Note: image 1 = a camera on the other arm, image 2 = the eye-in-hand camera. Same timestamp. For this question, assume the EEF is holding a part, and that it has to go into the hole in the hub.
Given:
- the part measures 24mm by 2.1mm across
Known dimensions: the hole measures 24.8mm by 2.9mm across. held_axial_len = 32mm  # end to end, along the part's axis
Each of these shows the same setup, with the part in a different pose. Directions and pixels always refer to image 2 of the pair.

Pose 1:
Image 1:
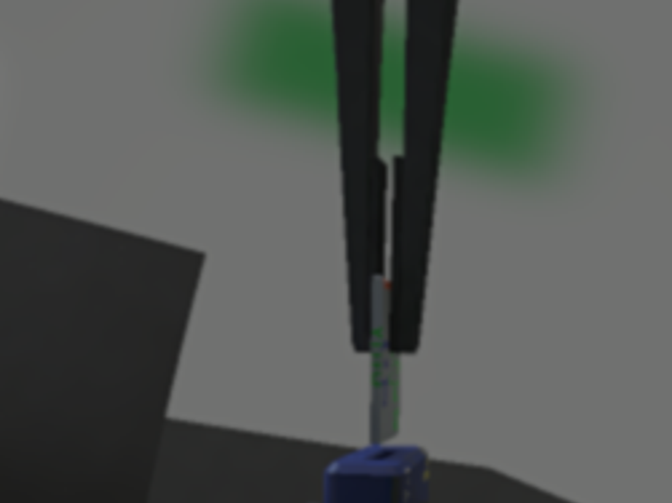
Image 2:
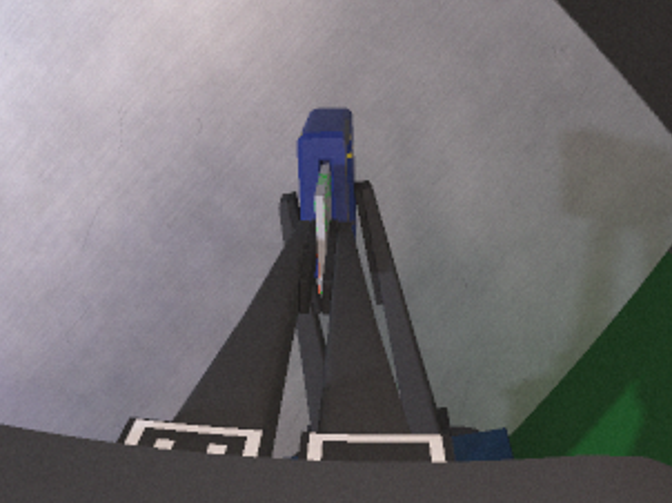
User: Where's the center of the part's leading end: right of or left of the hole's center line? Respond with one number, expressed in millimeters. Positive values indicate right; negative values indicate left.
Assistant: 0.1
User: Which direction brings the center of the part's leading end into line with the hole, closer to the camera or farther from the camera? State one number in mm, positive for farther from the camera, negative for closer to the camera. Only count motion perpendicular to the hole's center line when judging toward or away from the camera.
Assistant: 0.2
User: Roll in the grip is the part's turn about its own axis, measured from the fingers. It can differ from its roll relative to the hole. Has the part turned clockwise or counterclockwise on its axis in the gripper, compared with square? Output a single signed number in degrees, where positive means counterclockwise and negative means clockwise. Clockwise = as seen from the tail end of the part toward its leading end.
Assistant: 3
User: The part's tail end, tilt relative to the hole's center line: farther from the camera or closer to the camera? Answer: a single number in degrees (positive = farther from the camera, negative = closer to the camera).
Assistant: 0
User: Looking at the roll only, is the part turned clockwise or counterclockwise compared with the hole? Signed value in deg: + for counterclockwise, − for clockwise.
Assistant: 0
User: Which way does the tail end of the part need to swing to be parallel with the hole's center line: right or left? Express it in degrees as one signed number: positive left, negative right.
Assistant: 0
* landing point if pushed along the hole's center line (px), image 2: (328, 203)
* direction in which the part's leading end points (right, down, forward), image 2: [0.03, -0.14, 0.99]

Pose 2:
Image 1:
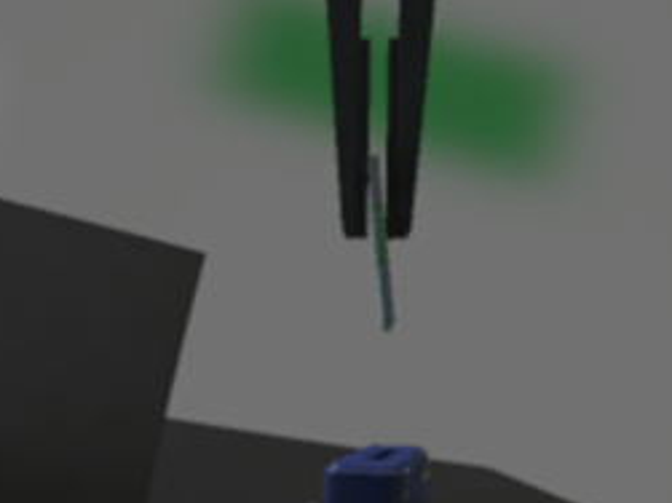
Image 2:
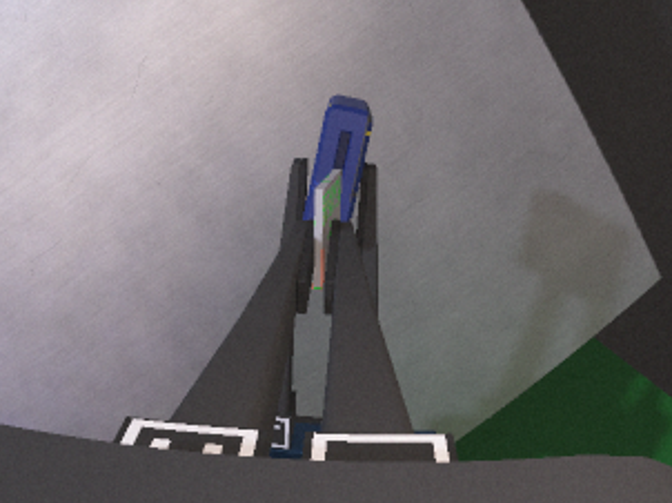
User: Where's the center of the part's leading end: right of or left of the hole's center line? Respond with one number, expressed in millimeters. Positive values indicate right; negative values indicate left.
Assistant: 0.0
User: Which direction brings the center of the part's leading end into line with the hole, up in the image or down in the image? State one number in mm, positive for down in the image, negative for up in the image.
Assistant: -6.7
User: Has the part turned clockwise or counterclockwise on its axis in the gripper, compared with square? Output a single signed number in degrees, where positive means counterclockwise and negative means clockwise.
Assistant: 0
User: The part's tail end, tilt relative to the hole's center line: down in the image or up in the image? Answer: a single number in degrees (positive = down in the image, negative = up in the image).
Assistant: -1
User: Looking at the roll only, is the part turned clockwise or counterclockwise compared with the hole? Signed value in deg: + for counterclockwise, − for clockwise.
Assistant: 11
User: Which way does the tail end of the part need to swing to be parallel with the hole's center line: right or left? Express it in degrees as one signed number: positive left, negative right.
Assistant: -7
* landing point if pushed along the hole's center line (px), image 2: (338, 193)
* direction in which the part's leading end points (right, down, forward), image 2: [0.14, -0.05, 0.99]

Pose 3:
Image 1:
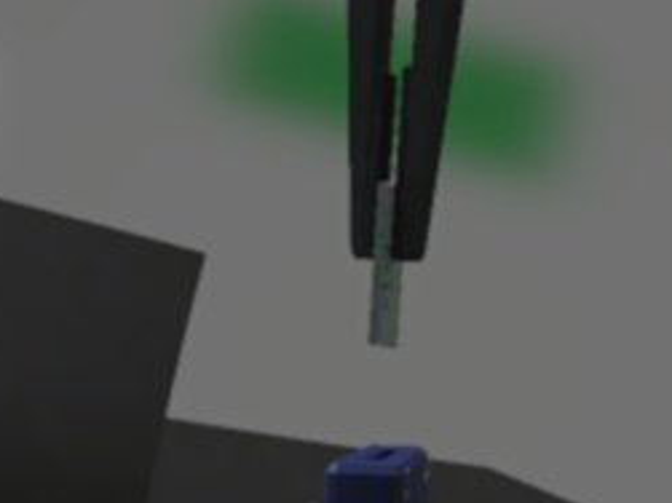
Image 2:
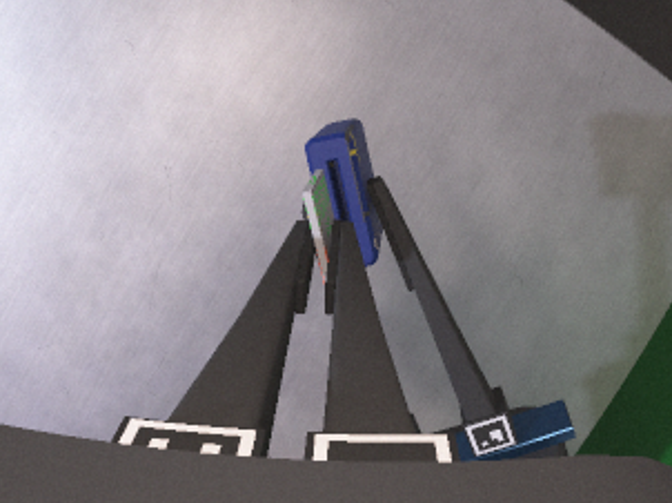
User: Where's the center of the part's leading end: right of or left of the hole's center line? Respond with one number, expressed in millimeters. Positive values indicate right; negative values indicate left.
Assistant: -1.1
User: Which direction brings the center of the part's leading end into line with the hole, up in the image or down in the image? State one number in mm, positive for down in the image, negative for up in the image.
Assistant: 1.5
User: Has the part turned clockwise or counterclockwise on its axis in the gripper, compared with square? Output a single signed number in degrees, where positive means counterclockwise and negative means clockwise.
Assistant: 14
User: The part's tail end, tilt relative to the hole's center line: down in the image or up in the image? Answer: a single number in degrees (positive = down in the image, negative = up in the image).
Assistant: 0
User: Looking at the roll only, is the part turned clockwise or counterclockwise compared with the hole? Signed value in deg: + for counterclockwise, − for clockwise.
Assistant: 0
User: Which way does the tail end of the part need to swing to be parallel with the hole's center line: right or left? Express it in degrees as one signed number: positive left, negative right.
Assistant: 2
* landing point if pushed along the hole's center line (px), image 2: (337, 195)
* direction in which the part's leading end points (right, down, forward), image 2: [0.07, -0.07, 1.00]
